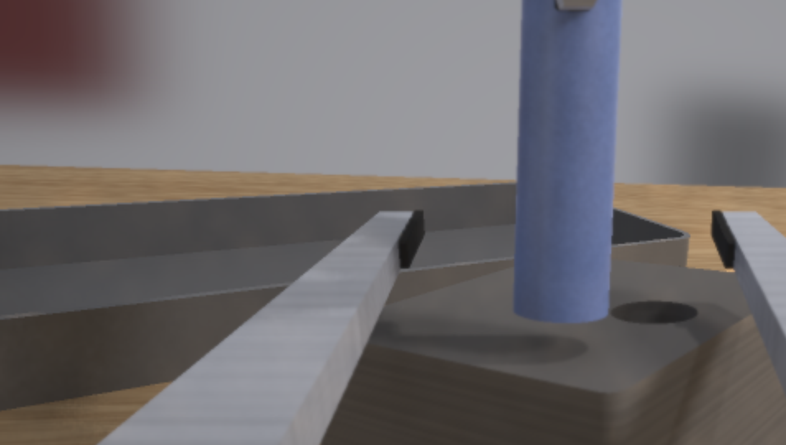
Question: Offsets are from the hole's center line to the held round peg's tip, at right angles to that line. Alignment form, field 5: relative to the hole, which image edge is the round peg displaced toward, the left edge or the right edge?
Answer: Left edge
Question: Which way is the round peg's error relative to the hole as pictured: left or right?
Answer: Left
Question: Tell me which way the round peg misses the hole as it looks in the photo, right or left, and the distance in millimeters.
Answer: Left, 16 millimeters
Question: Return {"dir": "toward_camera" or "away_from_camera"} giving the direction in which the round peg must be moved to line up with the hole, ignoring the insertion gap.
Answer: {"dir": "away_from_camera"}
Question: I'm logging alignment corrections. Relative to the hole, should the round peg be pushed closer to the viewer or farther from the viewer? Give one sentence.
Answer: It should be pushed farther from the viewer.
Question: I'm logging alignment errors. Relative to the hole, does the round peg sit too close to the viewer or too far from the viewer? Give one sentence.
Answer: It sits too close to the viewer.
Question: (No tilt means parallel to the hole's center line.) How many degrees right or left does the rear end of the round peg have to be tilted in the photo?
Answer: 4° left.
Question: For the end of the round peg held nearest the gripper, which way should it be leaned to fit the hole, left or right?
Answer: left
